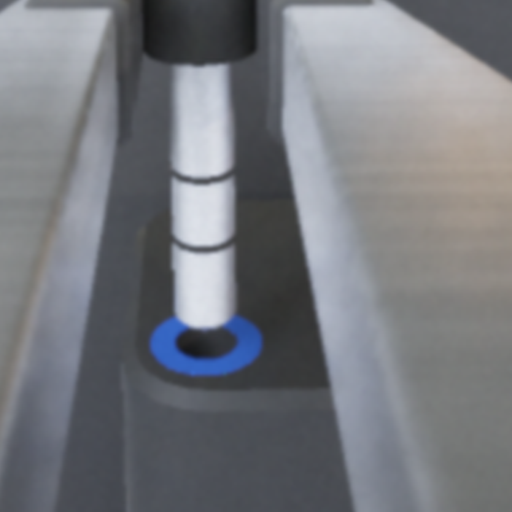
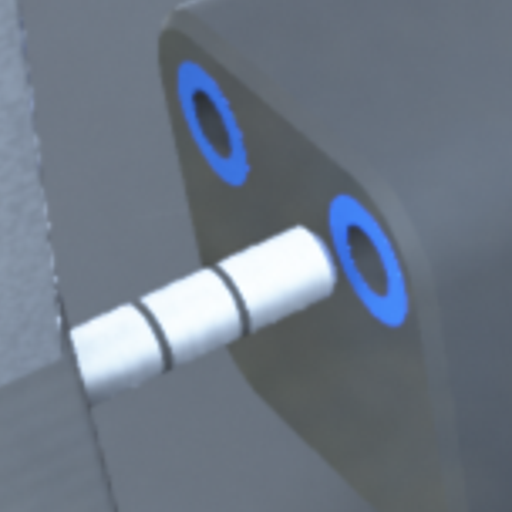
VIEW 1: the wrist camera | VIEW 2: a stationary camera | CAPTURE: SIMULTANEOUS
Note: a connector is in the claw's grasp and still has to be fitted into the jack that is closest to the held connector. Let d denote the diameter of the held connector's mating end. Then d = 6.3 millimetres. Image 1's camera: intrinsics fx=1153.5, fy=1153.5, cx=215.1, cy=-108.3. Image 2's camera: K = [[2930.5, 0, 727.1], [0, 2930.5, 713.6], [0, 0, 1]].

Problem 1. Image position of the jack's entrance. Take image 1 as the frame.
(206, 341)

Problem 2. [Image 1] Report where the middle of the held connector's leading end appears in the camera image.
(205, 317)

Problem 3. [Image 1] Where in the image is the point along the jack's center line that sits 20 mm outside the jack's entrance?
(204, 169)

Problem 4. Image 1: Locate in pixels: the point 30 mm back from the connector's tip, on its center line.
(200, 47)

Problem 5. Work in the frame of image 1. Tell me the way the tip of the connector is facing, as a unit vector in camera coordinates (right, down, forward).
[0.02, 0.98, 0.19]

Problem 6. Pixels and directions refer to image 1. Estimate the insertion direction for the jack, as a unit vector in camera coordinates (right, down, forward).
[0.01, 0.98, 0.19]

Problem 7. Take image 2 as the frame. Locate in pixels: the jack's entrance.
(368, 260)

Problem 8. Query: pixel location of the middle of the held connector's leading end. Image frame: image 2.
(321, 257)

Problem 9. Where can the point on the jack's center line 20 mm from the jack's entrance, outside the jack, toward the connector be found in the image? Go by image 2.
(167, 354)

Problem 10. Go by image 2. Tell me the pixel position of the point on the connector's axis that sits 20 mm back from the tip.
(117, 352)

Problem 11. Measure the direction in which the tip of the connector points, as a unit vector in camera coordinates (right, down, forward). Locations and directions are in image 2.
[0.80, -0.46, 0.40]

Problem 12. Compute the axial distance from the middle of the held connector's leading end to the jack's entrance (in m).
0.0043 m

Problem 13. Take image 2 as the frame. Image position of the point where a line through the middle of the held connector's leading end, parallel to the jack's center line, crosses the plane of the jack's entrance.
(364, 238)

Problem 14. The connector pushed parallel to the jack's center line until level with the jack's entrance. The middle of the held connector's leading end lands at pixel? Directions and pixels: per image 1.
(206, 354)

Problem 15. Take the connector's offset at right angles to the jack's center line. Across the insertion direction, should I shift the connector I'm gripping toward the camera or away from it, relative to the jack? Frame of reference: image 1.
I should shift it away from the camera.

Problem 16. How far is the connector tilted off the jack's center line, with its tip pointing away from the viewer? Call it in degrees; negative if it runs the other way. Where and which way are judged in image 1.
0.2

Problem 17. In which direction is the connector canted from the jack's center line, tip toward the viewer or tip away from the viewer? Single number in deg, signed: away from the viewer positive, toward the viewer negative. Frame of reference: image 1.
0.2

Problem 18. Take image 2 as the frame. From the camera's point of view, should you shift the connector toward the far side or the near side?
The far side

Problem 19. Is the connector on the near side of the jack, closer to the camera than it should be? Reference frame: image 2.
Yes
